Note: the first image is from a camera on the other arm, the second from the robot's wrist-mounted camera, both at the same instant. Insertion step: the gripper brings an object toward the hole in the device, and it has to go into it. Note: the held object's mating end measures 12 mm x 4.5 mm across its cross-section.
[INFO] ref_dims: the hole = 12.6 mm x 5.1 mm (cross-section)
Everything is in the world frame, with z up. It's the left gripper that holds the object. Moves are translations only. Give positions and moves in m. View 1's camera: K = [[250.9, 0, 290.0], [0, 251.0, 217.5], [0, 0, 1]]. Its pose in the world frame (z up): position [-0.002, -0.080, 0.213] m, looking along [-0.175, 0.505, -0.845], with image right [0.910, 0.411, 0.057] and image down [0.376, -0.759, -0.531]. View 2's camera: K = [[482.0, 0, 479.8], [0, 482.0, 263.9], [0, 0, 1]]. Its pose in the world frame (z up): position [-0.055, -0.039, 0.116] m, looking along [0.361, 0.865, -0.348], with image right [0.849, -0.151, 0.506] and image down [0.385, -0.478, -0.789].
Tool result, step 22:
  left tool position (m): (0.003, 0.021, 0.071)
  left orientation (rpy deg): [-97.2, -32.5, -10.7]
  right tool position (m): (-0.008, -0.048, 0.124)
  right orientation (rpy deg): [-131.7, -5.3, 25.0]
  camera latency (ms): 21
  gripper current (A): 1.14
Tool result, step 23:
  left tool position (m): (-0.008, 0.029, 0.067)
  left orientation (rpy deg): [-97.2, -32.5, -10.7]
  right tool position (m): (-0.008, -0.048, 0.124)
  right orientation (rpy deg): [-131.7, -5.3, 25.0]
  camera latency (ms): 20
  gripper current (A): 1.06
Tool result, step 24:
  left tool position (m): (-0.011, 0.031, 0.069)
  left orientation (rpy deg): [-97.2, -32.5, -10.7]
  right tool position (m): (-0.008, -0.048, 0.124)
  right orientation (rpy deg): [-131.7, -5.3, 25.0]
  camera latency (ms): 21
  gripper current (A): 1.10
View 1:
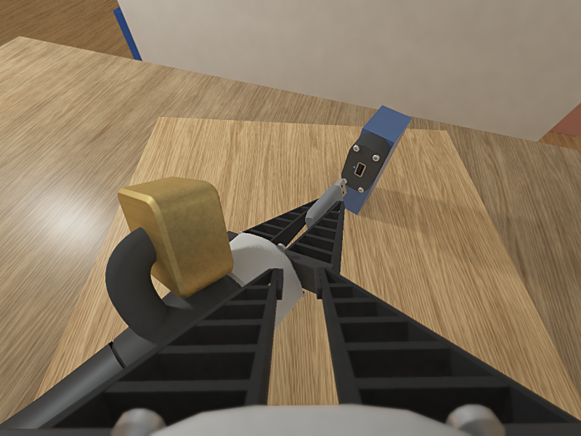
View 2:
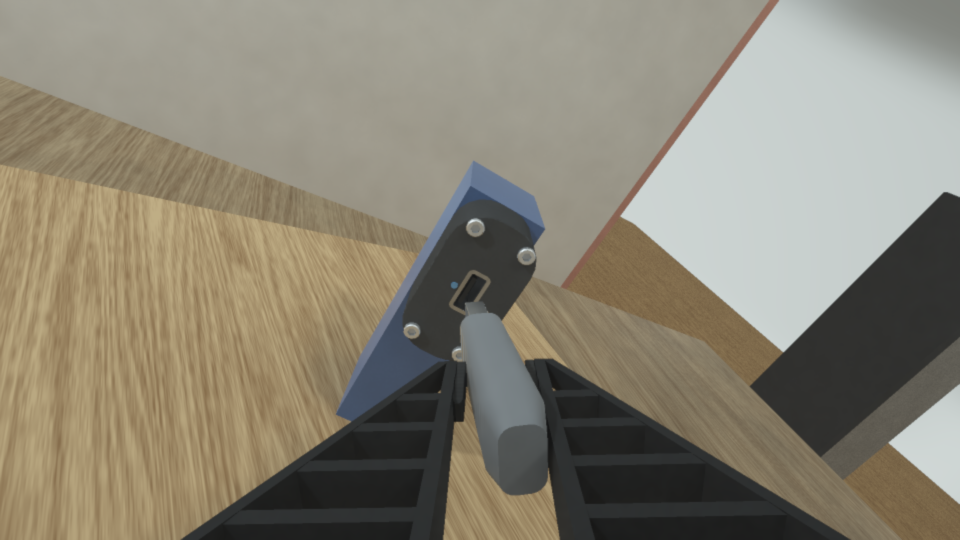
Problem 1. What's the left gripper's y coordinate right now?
0.031 m
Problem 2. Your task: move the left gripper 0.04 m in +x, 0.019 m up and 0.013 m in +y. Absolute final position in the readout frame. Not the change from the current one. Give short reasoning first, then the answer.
Now at (-0.011, 0.031, 0.069)
Move by (0.040, 0.013, 0.019)
x: -0.011 + 0.040 = 0.029
y: 0.031 + 0.013 = 0.044
z: 0.069 + 0.019 = 0.088
=> (0.029, 0.044, 0.088)
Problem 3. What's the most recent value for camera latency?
21 ms
